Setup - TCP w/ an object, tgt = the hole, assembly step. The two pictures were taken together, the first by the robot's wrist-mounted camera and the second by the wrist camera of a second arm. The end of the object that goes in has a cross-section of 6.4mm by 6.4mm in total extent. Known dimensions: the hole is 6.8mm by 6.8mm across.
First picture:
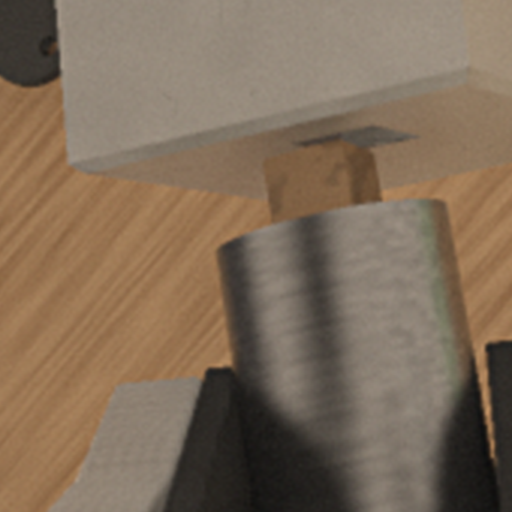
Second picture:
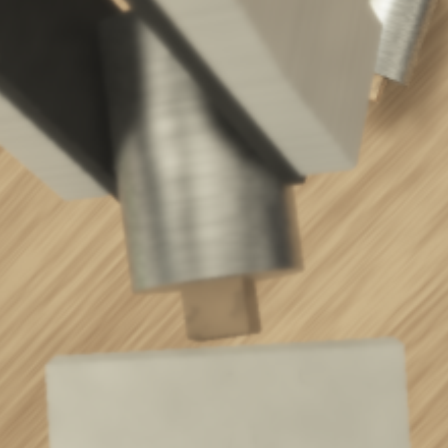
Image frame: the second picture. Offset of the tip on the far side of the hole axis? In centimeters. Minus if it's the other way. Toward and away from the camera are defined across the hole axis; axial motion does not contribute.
-0.3
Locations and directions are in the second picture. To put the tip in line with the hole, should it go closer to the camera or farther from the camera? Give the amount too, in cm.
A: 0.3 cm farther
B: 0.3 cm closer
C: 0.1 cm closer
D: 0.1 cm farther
A
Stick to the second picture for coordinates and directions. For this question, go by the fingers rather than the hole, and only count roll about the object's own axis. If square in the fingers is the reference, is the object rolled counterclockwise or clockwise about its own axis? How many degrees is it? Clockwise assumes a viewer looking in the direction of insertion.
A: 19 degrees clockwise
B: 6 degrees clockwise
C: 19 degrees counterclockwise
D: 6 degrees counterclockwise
C
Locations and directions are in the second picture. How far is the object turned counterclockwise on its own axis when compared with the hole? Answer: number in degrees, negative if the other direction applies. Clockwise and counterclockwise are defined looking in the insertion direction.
-10
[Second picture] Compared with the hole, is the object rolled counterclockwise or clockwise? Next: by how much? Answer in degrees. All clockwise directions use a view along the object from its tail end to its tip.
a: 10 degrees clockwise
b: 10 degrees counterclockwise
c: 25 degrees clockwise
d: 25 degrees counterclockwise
a
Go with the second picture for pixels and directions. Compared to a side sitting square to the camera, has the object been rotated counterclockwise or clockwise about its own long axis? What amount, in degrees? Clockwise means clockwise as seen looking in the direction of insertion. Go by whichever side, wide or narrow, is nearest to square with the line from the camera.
13 degrees clockwise
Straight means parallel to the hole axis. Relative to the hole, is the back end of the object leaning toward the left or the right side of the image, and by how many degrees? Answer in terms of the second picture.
Toward the left side, 4 degrees
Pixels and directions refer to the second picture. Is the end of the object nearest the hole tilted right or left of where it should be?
right
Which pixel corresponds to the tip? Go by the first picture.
(318, 155)
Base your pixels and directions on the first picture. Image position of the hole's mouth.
(357, 140)
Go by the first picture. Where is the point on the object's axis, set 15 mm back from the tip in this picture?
(351, 353)
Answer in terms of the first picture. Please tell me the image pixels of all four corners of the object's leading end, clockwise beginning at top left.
(261, 159), (340, 138), (374, 152), (298, 171)
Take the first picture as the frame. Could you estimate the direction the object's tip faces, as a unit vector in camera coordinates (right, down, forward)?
[-0.19, -0.95, 0.24]
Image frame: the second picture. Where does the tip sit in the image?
(225, 336)
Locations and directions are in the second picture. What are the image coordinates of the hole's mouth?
(213, 350)
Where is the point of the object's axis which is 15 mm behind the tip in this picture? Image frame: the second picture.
(206, 192)
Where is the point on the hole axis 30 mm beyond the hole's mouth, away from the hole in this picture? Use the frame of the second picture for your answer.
(197, 66)
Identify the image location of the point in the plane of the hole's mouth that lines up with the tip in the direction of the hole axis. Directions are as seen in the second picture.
(226, 348)
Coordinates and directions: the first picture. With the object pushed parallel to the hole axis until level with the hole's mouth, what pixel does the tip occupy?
(317, 139)
